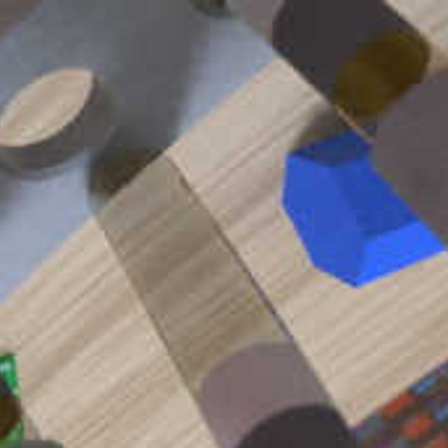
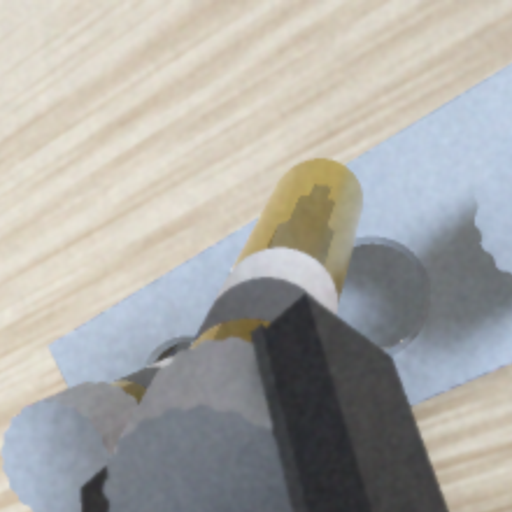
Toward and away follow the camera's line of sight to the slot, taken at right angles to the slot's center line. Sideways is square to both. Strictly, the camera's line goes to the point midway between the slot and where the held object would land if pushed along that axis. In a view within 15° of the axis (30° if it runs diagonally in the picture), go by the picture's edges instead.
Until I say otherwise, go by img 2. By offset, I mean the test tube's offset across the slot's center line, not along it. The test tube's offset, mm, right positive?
-8.2 mm
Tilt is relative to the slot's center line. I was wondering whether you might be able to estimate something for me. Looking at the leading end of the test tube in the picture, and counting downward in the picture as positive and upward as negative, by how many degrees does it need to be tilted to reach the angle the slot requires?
+12.3°
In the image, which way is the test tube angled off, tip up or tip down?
Tip up
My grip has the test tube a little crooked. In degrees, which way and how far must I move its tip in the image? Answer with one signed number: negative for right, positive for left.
-10.1°
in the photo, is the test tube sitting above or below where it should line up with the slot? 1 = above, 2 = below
1
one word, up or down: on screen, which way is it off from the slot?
up
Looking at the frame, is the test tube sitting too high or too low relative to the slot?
Too high
